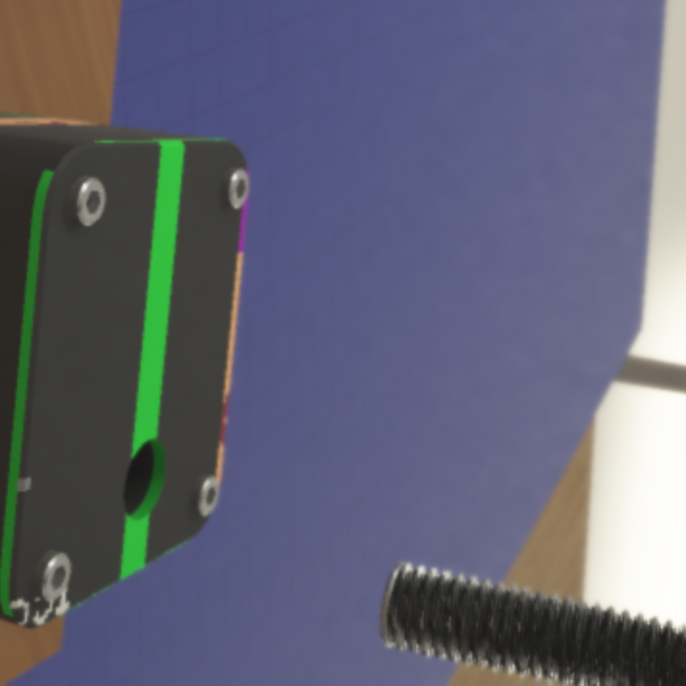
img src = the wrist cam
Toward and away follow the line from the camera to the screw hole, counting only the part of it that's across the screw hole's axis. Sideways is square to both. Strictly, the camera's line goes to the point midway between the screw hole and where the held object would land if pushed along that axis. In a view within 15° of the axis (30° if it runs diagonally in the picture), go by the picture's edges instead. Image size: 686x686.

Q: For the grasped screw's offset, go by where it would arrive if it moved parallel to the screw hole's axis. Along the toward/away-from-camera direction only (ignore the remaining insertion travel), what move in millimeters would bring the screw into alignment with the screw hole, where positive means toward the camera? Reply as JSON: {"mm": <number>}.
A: {"mm": -6}

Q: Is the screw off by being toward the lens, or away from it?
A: Toward the lens, 6 mm.

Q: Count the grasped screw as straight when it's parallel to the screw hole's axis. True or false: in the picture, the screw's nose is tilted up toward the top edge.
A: False

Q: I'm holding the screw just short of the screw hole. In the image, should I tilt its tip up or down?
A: Up

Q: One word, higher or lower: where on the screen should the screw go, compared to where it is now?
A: higher

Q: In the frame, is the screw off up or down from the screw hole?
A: down

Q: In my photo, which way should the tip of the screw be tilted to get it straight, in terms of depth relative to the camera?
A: Away from the camera

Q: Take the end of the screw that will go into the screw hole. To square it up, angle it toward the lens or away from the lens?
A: Away from the lens
